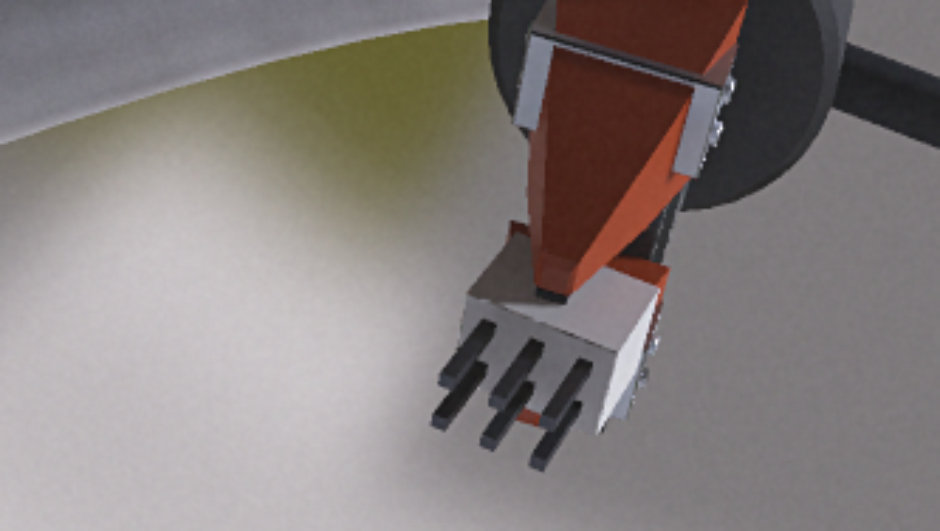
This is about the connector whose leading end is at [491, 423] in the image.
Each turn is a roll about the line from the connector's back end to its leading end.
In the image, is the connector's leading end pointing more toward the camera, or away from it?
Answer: Toward
